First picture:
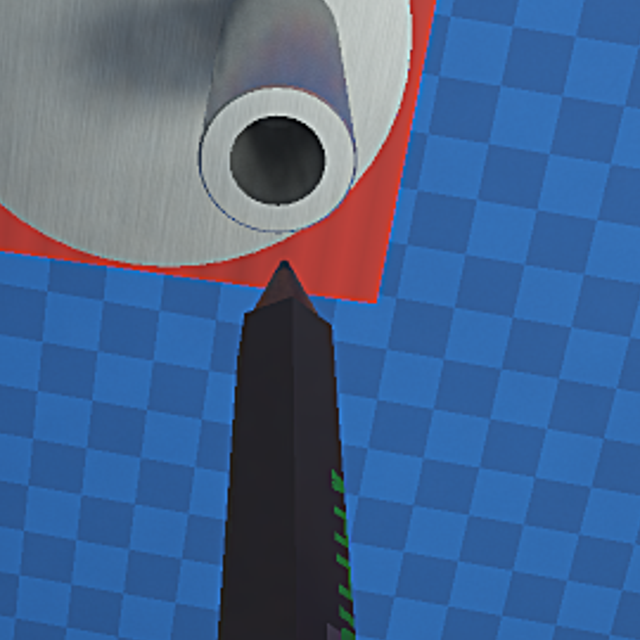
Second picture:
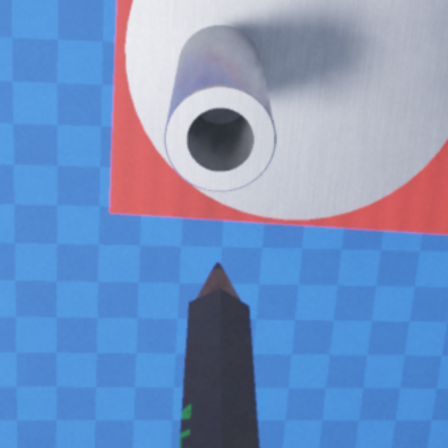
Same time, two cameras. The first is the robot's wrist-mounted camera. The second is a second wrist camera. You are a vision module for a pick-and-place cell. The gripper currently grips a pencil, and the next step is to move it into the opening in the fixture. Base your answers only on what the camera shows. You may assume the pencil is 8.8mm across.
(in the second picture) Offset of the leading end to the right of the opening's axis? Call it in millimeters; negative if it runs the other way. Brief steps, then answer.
Leading end at (217, 265), opening at (220, 140)
Gap along the axis ≈ 41.4 mm
Pushed straight in, it lands at (217, 166)
Its miss has a component of 2.6 px left
Scale that way ≈ 5.41 px/mm
Offset = 2.6 / 5.41 = 0.5 mm
Answer: -0.5
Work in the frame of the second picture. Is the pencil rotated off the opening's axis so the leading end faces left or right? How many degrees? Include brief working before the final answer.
Leading end at (217, 265)
30 mm back along its center line: (217, 387)
If it were straight, that would be at (217, 387)
The difference has a component of 0.0 px left
At about 9.24 px/mm, that's 0.0 / 9.24 = 0.0 mm
Its tail end leans asin(0.0 / 30) = 0° that way
Answer: 0°
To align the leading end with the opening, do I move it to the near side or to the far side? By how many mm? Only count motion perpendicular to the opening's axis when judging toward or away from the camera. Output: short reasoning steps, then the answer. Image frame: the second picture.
The second picture: leading end at (217, 265), opening at (220, 140)
The first picture: leading end at (284, 264), opening at (277, 161)
Let g be the gap along the axis, d the offset away from the second picture's camera, and s the offset to the right in the second picture
s ≈ -0.5 mm
In the second picture it looks 17.6 mm out along the axis: 0.31 g + 0.95 d = 17.6
In the first picture it looks 10.0 mm out along the axis: 0.36 g - 0.93 d - 0.06 s = 10.0
Solving: g = 41.0 mm, d = 5.1 mm
Answer: 5.1 mm to the near side
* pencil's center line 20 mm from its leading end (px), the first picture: (284, 369)
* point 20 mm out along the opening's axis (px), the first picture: (276, 223)
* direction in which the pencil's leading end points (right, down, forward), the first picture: [0.00, -0.31, 0.95]
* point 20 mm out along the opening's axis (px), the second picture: (220, 177)
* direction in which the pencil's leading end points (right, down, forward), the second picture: [0.00, -0.31, 0.95]
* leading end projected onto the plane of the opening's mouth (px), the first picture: (284, 124)
